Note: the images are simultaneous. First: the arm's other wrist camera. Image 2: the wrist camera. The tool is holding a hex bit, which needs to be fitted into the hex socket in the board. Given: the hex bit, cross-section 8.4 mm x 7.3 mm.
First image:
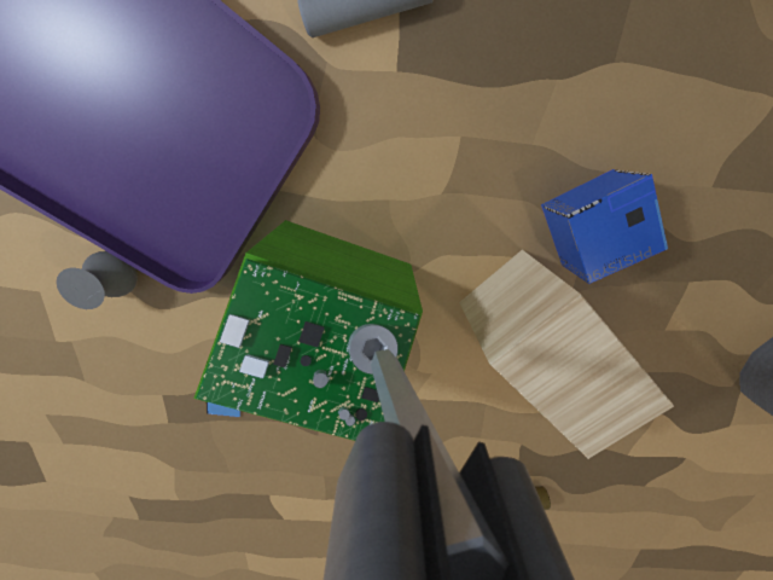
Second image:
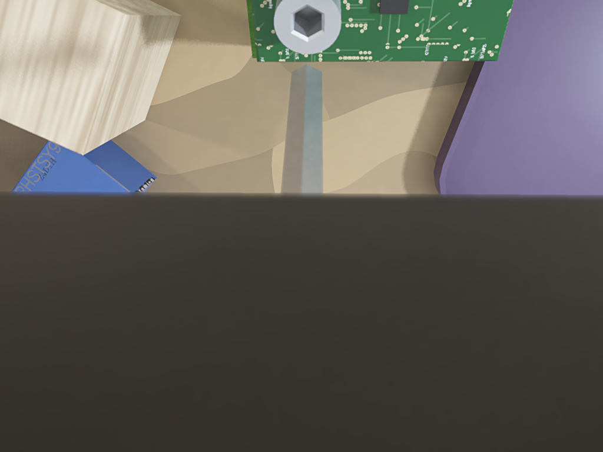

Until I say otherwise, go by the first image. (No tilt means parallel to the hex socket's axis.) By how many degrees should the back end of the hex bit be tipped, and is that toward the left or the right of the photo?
3°, toward the right.
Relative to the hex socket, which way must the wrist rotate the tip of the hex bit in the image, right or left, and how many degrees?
Left, 3 degrees
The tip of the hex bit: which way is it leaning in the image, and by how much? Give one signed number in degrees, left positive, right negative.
-3°
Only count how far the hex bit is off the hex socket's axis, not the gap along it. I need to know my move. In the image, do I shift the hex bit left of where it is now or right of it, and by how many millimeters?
Right of it, 1 mm
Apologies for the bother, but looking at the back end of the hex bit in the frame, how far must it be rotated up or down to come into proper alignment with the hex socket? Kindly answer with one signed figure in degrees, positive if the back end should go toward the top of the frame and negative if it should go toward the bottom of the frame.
+6°
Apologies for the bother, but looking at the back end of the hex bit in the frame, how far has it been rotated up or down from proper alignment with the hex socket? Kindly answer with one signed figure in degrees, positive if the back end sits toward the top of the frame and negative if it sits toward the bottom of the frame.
-6°
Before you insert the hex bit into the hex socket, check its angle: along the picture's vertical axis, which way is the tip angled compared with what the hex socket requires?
Up
